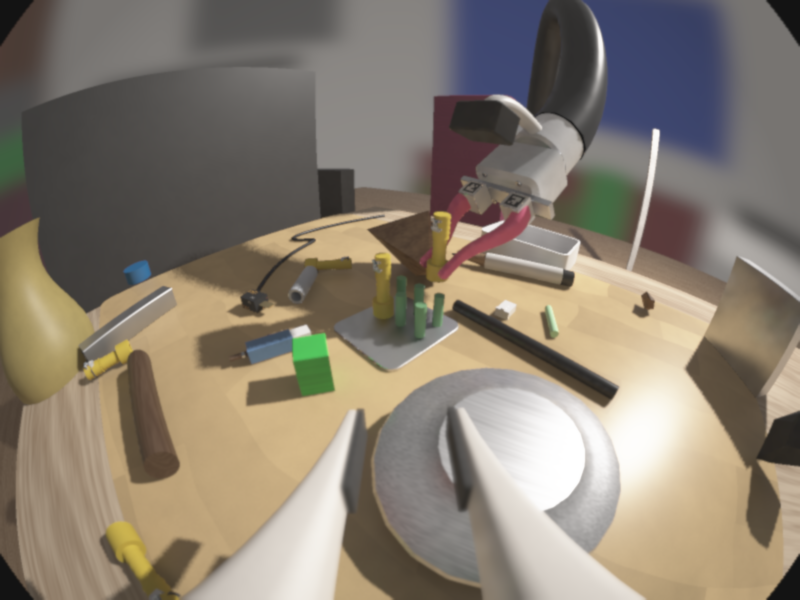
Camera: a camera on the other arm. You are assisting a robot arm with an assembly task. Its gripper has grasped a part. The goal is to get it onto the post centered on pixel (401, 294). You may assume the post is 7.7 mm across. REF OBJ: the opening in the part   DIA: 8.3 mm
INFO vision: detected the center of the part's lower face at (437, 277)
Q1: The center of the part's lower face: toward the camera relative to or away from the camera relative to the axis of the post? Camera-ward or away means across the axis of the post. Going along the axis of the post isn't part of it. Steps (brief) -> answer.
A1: Leading end at (437, 277), post at (401, 294)
Gap along the axis ≈ 6.0 mm
Pushed straight on, it lands at (436, 284)
Its miss has a component of 11.6 px away from the camera
Scale that way ≈ 0.65 px/mm
Offset = 11.6 / 0.65 = 17.8 mm
Final answer: away
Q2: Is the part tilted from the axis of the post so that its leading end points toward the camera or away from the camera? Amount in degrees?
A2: away, 3 degrees
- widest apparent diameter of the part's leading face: 22 px
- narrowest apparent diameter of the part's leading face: 11 px
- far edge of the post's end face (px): (401, 291)
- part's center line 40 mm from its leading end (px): (441, 225)
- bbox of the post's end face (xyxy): [395, 291, 406, 297]
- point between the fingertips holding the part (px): (431, 270)
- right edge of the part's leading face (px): (448, 278)
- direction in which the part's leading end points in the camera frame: [-0.01, 0.84, 0.54]
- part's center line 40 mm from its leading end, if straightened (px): (441, 224)
